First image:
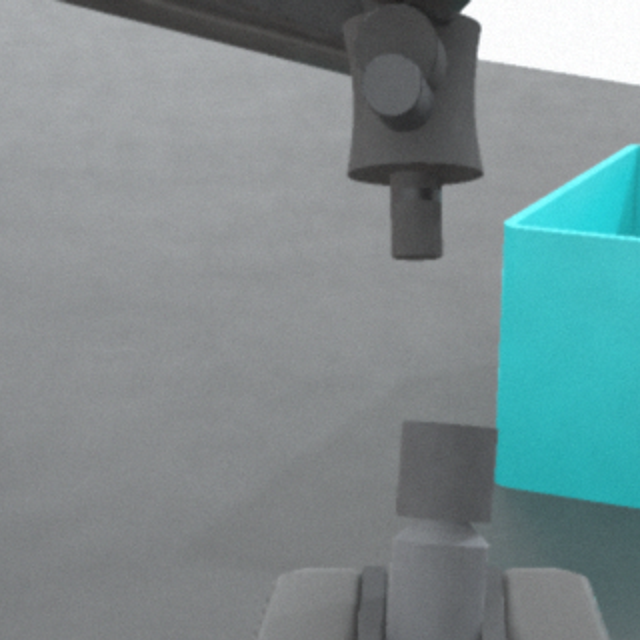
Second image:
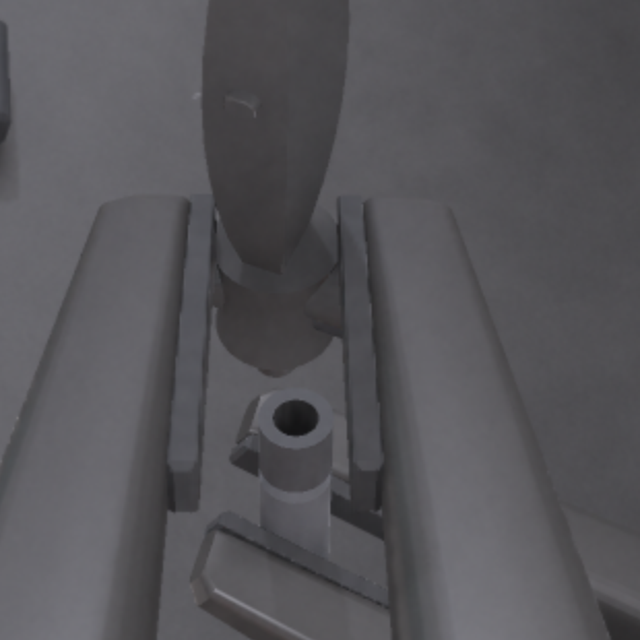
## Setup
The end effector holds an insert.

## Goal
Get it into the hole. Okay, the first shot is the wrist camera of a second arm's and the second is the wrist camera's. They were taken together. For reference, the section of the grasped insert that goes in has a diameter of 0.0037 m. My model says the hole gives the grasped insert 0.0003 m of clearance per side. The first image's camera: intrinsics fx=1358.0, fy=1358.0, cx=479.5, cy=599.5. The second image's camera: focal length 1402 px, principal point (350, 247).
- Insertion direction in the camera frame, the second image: [-0.03, 0.71, 0.71]
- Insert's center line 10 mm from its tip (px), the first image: (414, 112)
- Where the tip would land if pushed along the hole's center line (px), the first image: (404, 421)
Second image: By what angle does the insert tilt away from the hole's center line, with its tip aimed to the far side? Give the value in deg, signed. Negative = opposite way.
6
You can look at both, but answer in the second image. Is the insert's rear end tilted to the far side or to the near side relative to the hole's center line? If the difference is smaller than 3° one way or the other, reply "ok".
Near side
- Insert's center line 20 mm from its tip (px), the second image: (276, 203)
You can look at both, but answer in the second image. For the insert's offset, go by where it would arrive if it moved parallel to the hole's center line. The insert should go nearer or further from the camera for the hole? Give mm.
Further, 3 mm.
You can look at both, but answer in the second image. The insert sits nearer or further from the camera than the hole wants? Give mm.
Nearer, 3 mm.
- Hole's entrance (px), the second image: (295, 417)
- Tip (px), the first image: (417, 257)
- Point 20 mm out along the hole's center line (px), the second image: (297, 264)
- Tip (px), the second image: (276, 360)
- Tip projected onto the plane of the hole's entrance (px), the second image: (276, 444)
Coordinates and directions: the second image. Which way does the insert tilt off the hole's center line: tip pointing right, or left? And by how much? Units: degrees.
0°
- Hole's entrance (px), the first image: (450, 425)
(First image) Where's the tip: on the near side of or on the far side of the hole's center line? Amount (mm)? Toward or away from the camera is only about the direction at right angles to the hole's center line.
Far side, 1 mm
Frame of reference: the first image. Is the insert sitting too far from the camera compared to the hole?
Yes
